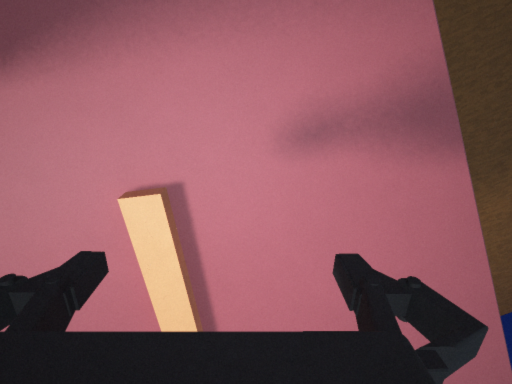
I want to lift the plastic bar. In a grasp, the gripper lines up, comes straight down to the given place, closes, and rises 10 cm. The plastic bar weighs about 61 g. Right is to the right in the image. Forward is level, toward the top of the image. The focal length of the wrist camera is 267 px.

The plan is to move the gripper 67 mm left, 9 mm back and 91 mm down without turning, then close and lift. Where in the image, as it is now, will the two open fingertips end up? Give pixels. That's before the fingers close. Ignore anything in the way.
(78, 200) and (208, 202)

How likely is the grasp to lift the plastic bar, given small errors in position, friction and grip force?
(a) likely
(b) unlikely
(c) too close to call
a
